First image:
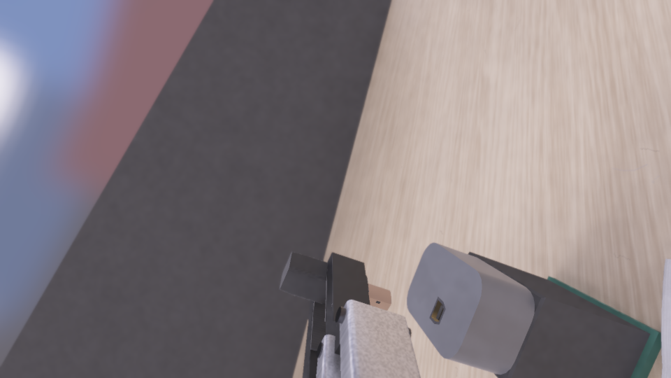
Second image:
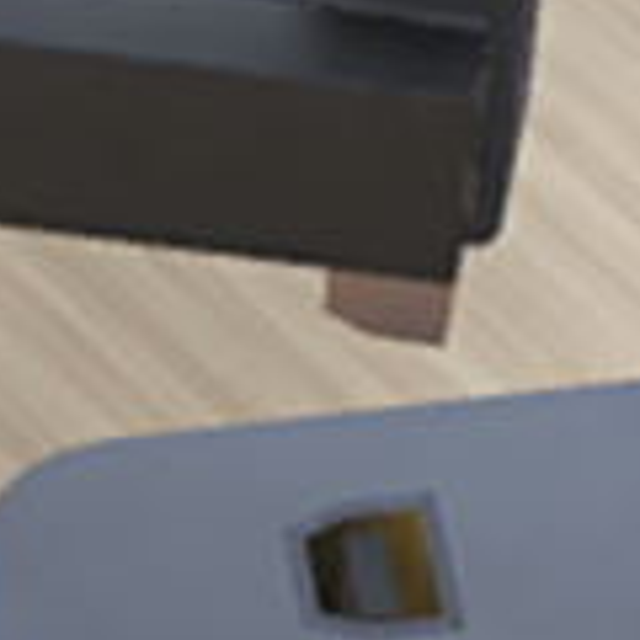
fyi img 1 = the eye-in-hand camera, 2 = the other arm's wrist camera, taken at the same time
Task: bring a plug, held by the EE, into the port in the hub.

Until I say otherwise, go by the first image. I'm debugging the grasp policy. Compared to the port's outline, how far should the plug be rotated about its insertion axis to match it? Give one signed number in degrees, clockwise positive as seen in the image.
-20°

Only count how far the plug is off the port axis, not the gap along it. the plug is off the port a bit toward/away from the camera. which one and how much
away, 1.8 mm

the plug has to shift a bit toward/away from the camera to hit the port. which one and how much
toward, 1.8 mm

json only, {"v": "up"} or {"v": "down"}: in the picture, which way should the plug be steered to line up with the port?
{"v": "up"}

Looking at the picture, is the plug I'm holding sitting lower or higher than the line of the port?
lower
